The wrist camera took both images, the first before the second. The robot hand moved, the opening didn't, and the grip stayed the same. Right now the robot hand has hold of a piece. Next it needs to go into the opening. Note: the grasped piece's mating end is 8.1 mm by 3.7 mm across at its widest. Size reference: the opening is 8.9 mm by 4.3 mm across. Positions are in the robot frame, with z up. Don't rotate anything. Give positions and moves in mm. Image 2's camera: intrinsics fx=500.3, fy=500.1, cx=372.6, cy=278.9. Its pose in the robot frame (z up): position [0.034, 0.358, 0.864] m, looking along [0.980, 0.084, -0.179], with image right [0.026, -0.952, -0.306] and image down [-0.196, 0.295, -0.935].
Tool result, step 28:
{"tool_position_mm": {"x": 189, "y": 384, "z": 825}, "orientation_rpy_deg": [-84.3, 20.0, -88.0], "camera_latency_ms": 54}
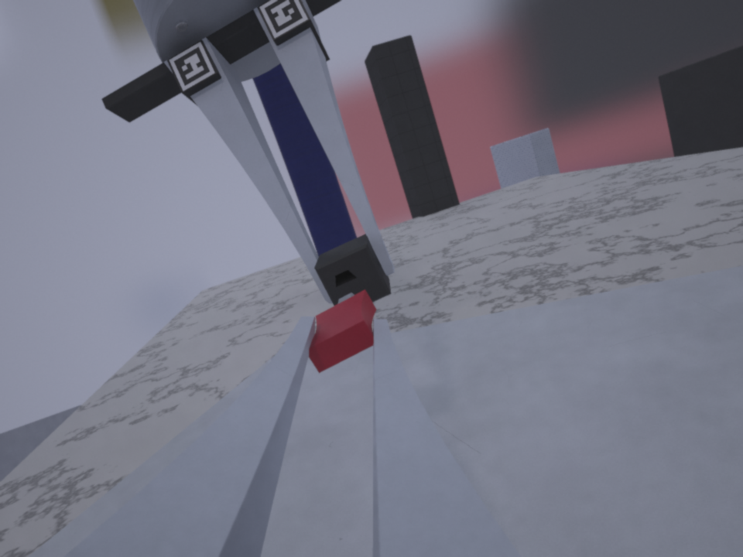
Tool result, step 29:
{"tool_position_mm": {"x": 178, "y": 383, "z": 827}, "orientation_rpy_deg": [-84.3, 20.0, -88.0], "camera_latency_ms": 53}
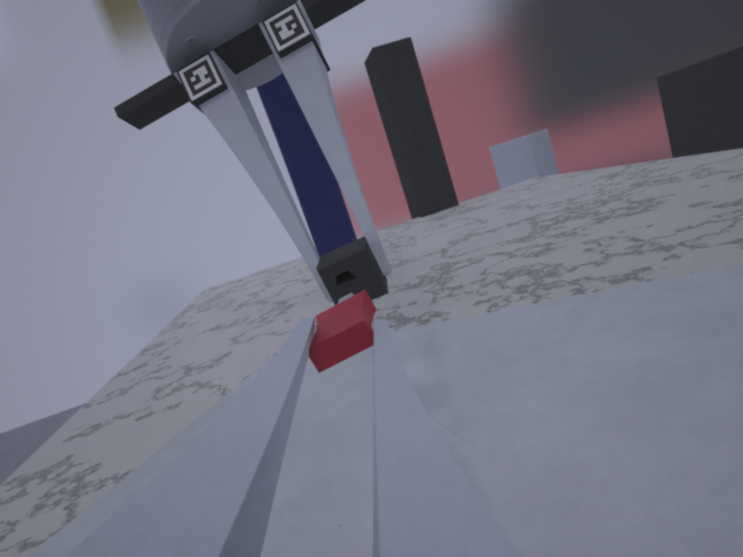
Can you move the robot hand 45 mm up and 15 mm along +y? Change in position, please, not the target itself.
{"x": 0, "y": 15, "z": 45}

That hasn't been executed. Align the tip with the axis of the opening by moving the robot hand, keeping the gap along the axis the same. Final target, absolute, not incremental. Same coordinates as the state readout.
{"x": 178, "y": 386, "z": 828}

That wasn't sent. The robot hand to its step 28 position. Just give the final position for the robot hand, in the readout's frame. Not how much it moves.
{"x": 189, "y": 384, "z": 825}
